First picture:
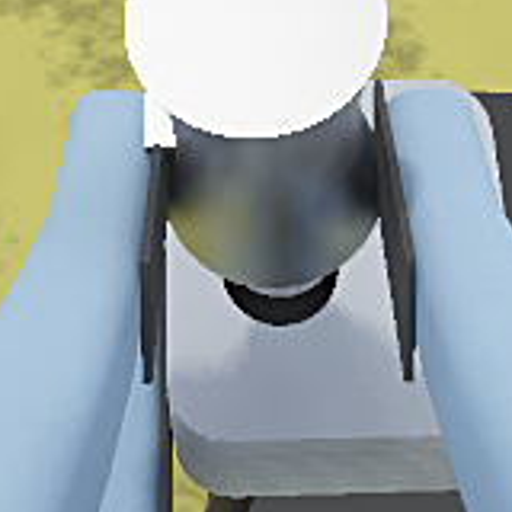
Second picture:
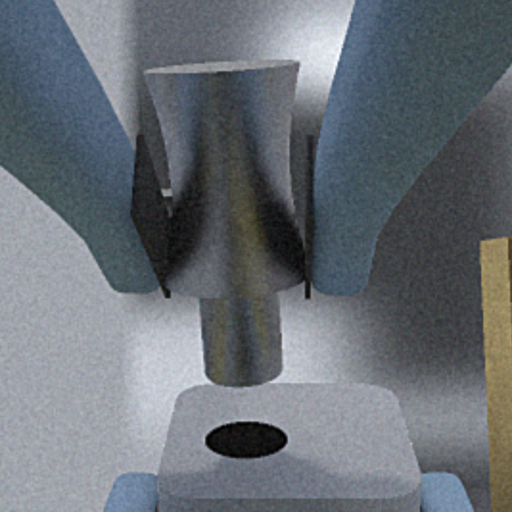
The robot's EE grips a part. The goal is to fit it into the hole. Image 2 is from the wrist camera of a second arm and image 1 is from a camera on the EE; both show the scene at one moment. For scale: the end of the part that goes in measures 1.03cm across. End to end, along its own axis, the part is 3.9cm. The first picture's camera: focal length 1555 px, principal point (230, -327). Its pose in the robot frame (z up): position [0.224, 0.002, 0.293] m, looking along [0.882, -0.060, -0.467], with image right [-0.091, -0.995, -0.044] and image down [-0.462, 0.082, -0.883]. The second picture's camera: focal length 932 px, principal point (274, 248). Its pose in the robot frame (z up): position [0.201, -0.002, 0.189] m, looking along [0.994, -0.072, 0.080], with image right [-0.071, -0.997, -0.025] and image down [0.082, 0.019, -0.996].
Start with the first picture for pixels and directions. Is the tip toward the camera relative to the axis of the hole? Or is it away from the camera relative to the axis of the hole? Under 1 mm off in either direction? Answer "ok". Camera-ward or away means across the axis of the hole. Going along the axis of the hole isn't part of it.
Toward

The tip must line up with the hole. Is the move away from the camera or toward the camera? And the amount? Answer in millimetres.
Away, 2 mm

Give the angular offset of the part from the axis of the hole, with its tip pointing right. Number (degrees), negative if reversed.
3

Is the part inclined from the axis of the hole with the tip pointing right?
Yes

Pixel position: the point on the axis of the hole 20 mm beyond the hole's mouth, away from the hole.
(282, 173)

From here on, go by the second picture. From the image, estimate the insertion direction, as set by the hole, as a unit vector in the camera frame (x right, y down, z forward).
[0.00, 0.97, 0.26]

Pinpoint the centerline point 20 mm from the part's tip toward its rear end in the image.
(233, 222)

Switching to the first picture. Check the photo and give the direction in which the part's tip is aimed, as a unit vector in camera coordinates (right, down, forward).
[0.07, 0.68, 0.73]

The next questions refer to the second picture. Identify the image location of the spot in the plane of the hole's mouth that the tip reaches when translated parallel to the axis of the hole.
(244, 445)

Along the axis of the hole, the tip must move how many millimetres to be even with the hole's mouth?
10 mm

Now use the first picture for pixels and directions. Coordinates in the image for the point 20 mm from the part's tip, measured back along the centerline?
(268, 138)

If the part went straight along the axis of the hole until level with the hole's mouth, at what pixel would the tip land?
(279, 286)

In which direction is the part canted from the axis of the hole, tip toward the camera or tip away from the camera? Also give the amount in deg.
0 deg

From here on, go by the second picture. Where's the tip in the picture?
(244, 372)

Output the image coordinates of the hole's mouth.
(246, 439)

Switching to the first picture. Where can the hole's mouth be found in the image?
(279, 266)

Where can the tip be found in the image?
(280, 241)

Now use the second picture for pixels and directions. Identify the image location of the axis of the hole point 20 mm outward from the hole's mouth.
(245, 297)
